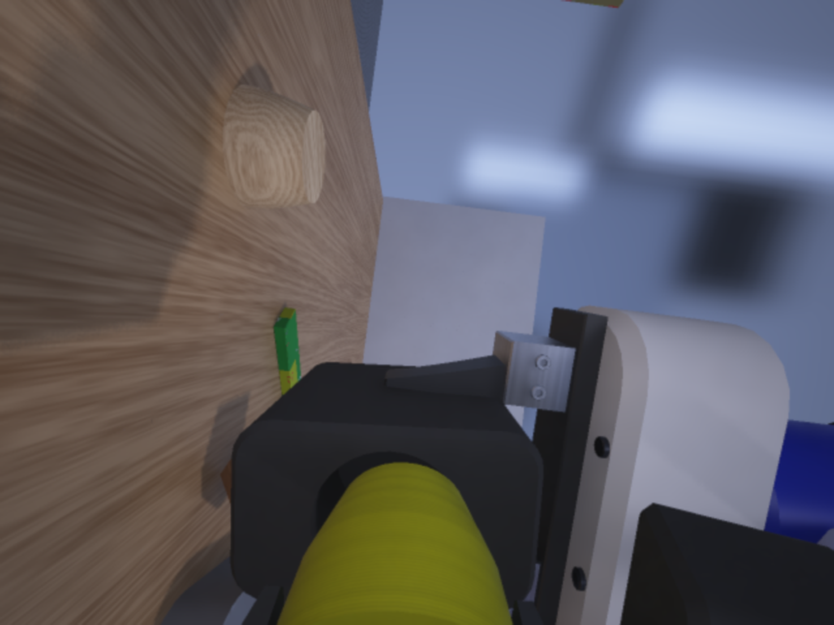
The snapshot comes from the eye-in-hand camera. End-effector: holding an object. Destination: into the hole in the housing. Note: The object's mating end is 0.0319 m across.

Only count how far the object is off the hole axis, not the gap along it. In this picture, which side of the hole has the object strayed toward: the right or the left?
It has strayed toward the right.
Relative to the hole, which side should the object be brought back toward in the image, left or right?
Left
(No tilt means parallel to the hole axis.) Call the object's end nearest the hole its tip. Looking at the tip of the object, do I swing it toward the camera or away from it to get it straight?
Away
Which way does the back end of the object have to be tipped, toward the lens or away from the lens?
Toward the lens
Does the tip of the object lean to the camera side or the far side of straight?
It leans to the camera side, by 14°.
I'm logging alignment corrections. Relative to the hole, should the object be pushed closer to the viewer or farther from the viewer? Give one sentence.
It should be pushed farther from the viewer.
